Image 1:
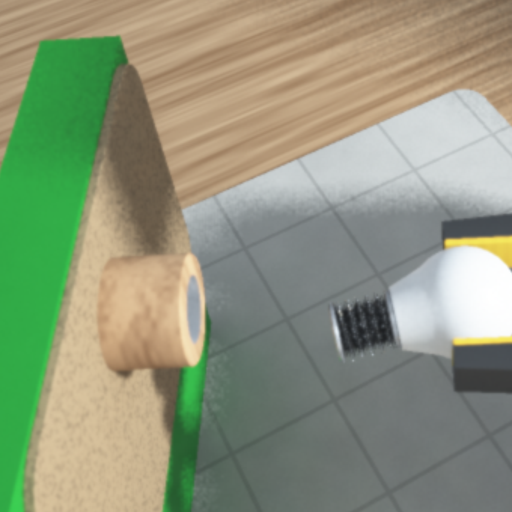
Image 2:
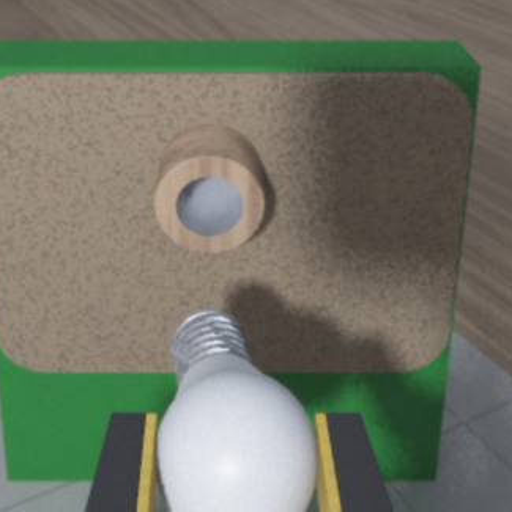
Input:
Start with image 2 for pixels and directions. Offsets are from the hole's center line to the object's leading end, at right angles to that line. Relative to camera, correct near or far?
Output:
Near

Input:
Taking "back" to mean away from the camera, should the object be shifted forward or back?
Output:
forward

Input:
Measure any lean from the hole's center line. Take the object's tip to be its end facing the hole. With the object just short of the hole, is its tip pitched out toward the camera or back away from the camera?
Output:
Back away from the camera

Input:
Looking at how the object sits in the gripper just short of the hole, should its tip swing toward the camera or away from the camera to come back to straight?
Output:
Its tip should swing 3° toward the camera.

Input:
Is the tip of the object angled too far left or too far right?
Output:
Too far left
